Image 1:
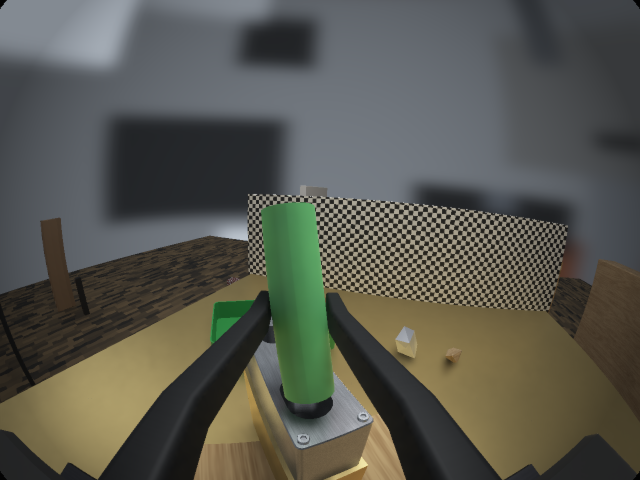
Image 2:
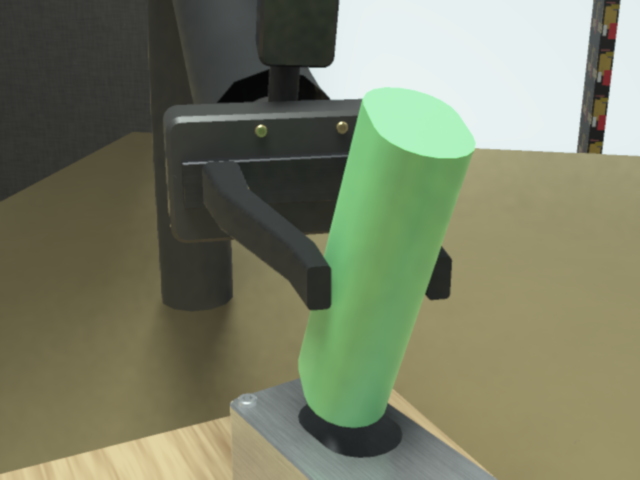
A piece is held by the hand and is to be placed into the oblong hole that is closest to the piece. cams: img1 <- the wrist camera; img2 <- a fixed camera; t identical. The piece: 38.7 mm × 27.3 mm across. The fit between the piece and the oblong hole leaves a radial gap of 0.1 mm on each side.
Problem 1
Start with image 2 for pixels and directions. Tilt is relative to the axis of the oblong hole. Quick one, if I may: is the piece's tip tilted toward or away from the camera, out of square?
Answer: Away

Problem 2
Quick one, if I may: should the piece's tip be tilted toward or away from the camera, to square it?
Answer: Toward

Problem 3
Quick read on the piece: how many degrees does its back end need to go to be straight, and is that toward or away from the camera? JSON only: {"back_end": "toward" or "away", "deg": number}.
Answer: {"back_end": "away", "deg": 15}

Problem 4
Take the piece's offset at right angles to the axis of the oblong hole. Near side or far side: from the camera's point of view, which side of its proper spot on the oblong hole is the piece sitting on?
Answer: Far side

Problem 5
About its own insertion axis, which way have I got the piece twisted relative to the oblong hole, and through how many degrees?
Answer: Clockwise, through 22 degrees.

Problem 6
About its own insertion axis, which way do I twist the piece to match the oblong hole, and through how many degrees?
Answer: Counterclockwise, through 22 degrees.

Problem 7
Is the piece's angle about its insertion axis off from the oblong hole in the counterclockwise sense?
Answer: No.

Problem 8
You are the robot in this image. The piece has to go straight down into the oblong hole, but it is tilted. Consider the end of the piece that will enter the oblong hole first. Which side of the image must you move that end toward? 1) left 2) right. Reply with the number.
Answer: 2

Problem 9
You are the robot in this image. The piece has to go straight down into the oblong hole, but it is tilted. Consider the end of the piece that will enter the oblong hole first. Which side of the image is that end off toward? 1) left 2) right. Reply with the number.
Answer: 1

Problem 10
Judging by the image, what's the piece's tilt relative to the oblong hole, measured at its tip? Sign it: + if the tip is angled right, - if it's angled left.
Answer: -11°

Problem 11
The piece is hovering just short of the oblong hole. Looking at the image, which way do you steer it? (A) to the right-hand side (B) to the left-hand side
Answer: A

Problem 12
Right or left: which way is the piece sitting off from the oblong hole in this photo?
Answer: left
